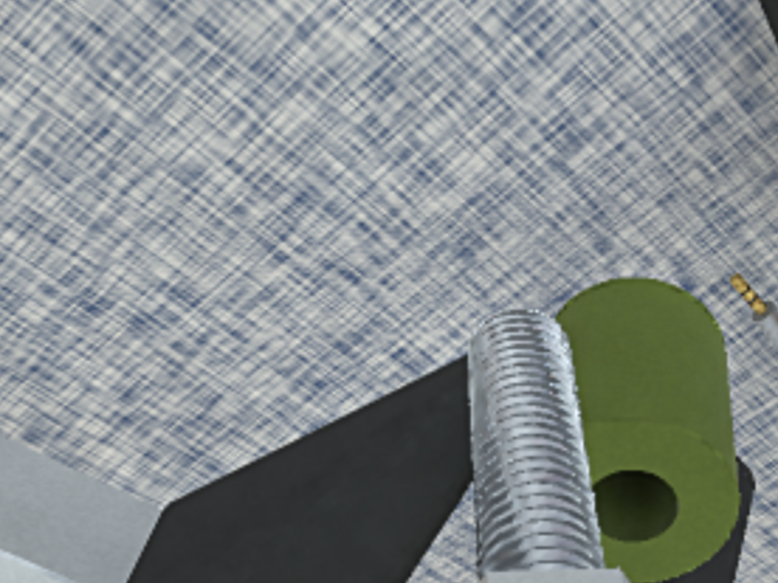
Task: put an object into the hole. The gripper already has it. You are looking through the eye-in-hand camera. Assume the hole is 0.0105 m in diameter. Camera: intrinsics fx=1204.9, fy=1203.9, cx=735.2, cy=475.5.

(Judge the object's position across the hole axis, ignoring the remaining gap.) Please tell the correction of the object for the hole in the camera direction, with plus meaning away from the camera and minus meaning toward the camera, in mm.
+21 mm
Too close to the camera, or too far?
Too close.
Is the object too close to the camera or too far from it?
Too close
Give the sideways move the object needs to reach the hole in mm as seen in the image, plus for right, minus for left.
+13 mm
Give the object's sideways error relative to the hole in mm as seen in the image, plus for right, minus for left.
-13 mm
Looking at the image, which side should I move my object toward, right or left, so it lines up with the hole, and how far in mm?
Right, 13 mm
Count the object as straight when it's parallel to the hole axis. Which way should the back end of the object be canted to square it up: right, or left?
It should be canted left.
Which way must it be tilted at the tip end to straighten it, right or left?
right
